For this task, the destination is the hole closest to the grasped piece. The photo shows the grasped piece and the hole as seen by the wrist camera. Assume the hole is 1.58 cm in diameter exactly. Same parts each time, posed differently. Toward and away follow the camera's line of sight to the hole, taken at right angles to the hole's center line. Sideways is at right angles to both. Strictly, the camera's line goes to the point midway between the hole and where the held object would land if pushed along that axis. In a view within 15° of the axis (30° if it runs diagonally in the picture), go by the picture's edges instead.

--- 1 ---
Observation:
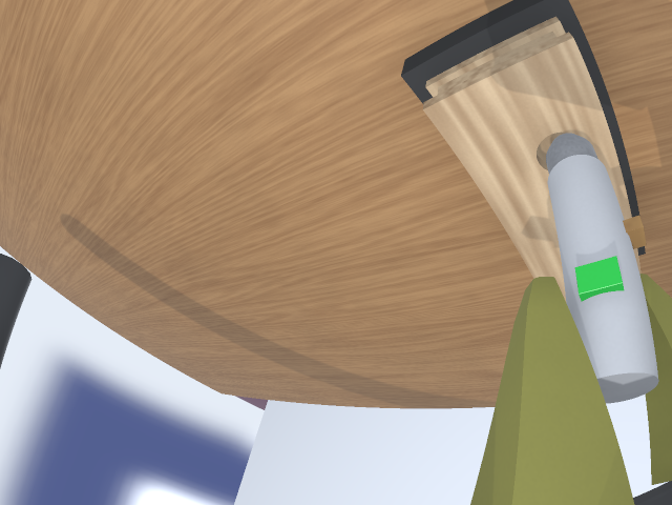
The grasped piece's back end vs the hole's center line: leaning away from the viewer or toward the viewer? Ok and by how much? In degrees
0 degrees
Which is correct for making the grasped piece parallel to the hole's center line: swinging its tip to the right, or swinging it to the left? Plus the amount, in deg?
0 degrees
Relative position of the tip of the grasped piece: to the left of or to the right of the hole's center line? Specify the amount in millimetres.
right, 2.8 mm
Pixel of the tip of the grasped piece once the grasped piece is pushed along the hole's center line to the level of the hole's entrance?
(565, 141)

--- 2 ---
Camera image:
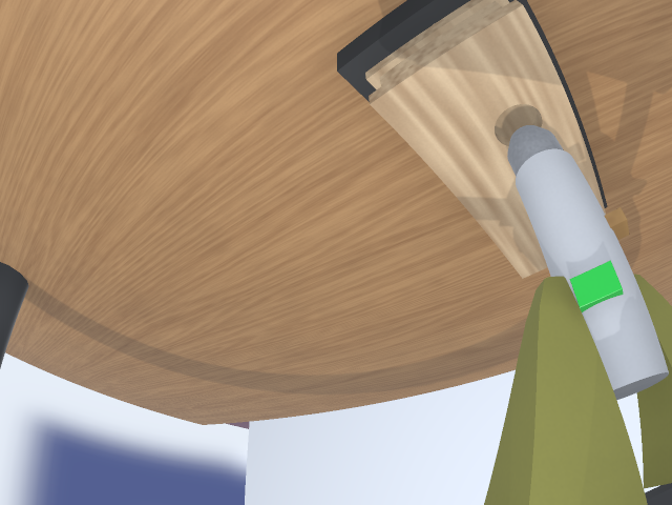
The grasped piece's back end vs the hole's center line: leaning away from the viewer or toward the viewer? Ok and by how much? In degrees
0 degrees
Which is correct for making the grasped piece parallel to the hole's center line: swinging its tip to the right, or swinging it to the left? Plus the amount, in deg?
0 degrees
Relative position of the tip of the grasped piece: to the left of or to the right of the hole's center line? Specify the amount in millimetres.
0.0 mm
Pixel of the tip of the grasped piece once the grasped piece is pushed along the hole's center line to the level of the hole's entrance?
(518, 126)

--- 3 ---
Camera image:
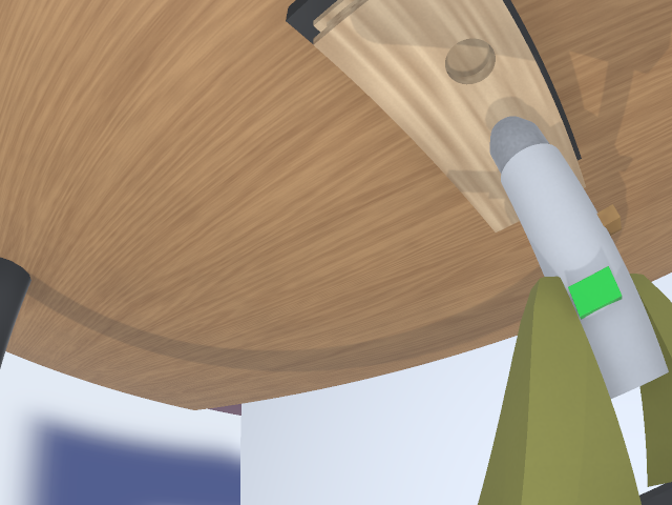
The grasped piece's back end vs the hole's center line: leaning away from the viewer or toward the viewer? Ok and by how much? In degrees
away, 4 degrees
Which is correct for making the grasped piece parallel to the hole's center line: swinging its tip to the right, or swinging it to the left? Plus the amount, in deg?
right, 3 degrees
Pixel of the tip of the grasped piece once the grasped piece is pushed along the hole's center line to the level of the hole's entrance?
(484, 91)

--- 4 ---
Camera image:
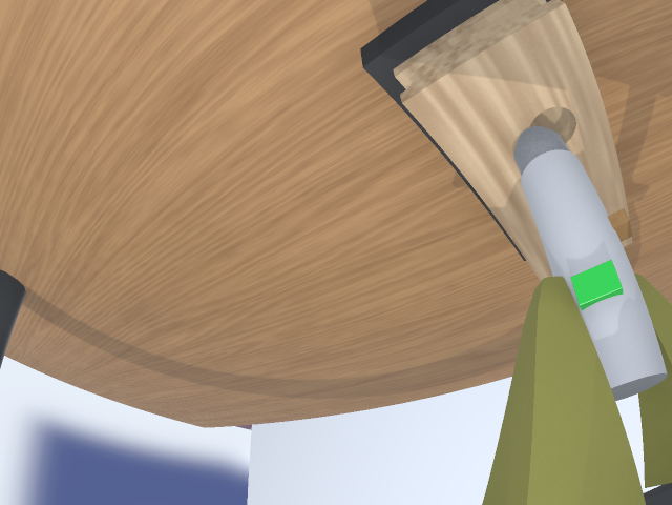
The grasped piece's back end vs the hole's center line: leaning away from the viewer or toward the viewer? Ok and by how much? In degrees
toward, 2 degrees
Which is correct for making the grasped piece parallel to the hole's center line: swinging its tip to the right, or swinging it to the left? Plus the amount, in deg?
left, 2 degrees
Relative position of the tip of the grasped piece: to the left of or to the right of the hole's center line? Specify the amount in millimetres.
left, 6.8 mm
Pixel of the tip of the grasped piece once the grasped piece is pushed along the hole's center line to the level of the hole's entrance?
(533, 140)

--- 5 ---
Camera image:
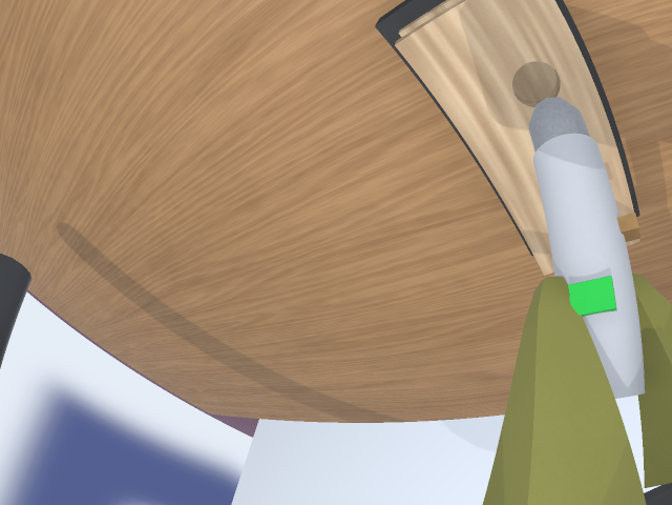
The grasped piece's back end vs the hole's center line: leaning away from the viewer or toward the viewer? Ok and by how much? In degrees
away, 21 degrees
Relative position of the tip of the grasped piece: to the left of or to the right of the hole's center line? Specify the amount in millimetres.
right, 0.1 mm
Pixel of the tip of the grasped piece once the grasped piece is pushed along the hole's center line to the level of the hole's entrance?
(536, 84)

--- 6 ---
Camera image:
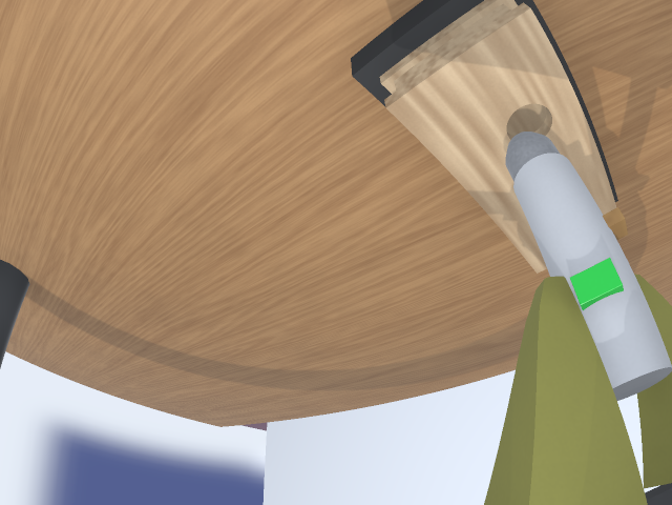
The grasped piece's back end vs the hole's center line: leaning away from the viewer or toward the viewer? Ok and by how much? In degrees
toward, 2 degrees
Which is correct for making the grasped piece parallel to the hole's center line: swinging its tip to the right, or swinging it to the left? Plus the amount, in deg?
right, 2 degrees
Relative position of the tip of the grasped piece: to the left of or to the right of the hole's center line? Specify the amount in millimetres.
left, 4.9 mm
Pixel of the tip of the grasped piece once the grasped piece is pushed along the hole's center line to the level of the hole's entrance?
(514, 128)
